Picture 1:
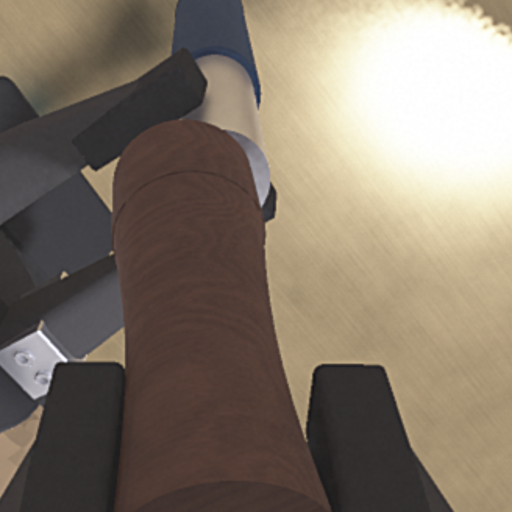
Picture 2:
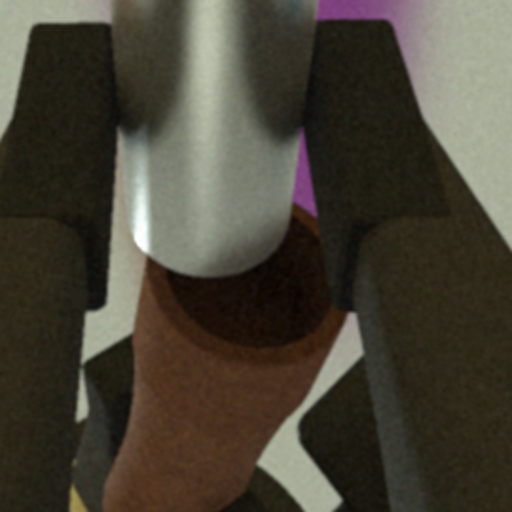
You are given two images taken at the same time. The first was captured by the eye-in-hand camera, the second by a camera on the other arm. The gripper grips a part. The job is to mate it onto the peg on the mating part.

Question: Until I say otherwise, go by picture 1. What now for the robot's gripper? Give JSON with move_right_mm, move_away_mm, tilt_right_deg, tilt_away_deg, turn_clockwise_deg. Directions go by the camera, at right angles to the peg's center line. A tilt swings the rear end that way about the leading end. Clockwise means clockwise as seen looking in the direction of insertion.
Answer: {"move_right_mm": 6.7, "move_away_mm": 2.0, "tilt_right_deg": -4, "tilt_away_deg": -7, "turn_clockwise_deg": 0}
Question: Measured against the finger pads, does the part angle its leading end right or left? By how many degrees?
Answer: Left, 4 deg
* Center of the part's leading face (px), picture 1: [182, 186]
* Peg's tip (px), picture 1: [218, 181]
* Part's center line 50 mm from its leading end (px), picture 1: [202, 364]
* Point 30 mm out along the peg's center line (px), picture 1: [221, 251]
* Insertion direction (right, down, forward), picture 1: [0.03, -0.60, 0.80]
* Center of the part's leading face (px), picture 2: [250, 268]
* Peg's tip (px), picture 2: [207, 205]
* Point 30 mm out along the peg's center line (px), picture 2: [204, 326]
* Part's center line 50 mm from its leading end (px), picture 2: [193, 435]
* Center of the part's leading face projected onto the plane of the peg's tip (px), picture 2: [252, 236]
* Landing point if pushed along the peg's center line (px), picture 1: [183, 172]
